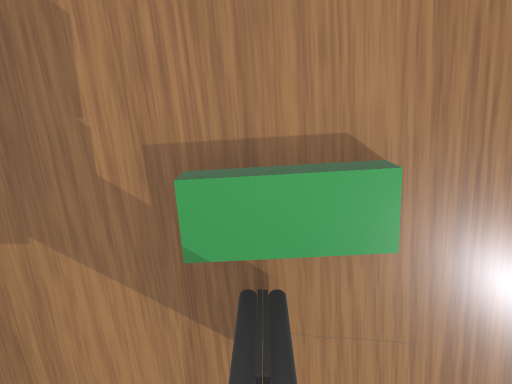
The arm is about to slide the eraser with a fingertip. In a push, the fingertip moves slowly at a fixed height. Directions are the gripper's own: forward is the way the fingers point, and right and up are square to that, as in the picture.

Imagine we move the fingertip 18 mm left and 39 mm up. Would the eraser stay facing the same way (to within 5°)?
No.
